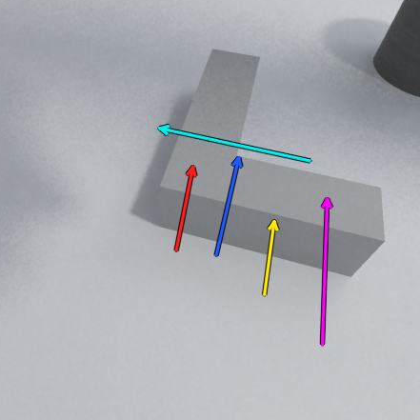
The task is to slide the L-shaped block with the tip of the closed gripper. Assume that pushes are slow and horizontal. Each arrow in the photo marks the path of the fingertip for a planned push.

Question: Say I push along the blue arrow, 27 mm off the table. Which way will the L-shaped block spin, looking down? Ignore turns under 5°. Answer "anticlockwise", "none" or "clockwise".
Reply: none

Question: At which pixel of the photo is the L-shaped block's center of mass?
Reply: (238, 159)

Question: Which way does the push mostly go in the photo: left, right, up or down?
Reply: up

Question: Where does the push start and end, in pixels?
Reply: From (216, 254) to (238, 158)
